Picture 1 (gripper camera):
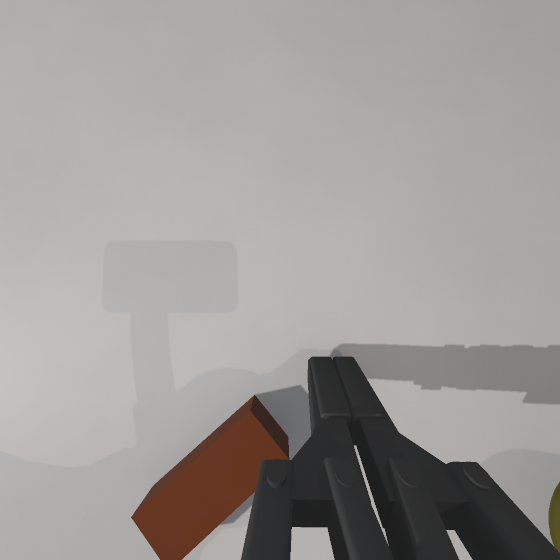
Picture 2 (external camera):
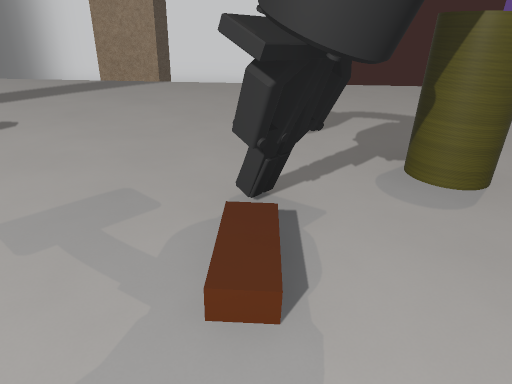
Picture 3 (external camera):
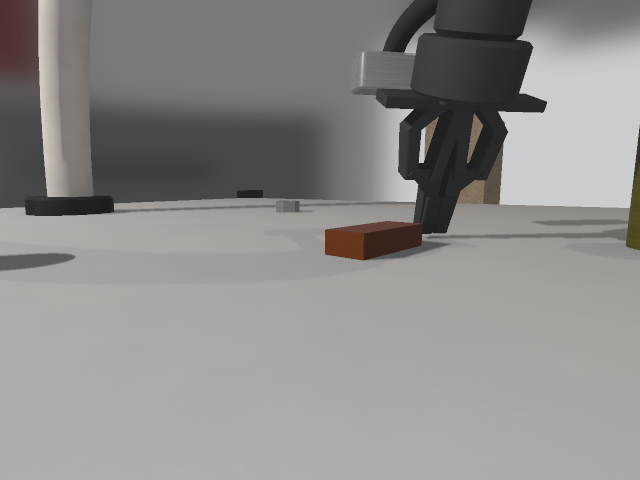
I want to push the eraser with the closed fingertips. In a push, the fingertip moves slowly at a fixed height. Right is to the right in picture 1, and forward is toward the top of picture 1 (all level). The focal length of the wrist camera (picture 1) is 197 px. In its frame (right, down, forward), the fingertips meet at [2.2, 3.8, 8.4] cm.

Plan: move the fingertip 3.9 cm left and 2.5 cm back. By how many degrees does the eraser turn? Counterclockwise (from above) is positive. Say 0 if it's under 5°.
11

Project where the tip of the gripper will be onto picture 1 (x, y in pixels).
[238, 431]

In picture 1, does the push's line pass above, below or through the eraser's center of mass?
Above it
